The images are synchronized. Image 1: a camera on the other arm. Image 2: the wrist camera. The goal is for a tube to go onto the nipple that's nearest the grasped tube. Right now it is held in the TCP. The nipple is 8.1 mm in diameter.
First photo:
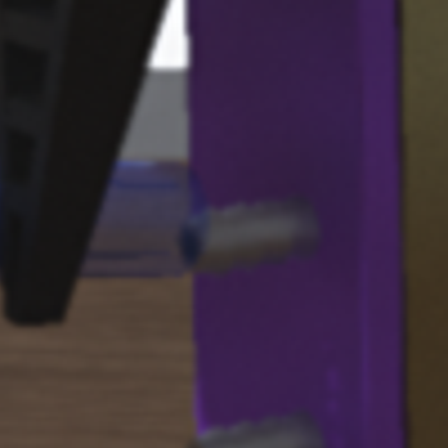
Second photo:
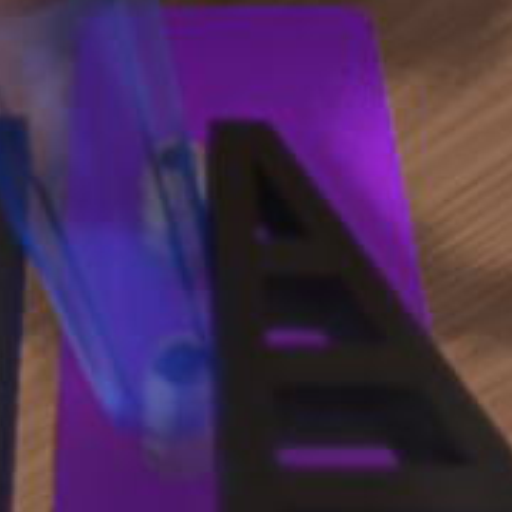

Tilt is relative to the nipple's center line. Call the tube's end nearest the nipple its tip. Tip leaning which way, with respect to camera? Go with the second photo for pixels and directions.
Away from the camera.

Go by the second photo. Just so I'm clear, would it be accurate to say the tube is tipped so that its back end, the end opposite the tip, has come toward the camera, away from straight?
Yes

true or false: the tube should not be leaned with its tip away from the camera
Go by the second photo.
true

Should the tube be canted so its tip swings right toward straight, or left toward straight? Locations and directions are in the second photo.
Left

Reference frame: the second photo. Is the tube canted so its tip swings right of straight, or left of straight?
Right

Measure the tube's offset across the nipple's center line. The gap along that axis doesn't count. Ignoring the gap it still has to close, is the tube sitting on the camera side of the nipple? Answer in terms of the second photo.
Yes

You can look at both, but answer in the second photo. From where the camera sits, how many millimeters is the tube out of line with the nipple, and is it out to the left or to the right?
1 mm, to the left
